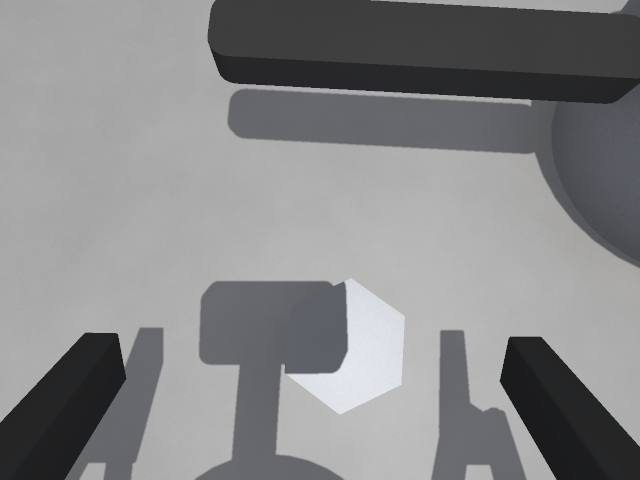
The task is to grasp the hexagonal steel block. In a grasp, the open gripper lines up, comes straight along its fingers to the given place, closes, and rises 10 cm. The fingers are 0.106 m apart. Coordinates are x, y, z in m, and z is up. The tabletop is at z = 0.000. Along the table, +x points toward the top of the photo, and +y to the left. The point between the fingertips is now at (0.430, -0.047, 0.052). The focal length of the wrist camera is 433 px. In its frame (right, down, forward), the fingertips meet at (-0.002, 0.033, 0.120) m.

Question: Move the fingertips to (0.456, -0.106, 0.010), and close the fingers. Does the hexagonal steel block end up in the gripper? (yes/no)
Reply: no

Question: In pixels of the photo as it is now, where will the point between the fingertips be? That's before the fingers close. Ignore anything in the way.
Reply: (466, 285)

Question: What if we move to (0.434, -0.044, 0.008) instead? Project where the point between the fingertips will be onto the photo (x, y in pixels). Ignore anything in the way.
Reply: (306, 343)

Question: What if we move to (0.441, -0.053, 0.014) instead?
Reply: (331, 323)
